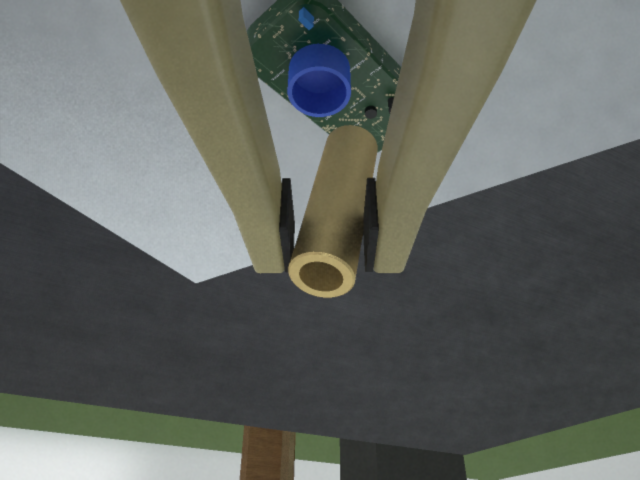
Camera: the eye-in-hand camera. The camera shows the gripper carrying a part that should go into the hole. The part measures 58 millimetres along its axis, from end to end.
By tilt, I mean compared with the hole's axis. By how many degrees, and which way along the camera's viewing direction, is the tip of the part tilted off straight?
11° away from the camera
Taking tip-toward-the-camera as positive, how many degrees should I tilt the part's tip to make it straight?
11 degrees
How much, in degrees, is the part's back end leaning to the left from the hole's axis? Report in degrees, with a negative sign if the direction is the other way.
10
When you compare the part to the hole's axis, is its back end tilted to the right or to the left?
Left
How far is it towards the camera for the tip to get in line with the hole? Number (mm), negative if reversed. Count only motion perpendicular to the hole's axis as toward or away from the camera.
-0.2
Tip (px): (351, 147)
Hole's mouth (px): (319, 93)
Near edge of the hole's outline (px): (318, 70)
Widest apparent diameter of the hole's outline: 54 px
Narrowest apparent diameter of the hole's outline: 43 px
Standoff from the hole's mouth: 28.4 mm
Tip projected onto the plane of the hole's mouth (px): (349, 91)
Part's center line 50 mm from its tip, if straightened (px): (356, 276)
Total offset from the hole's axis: 11.2 mm
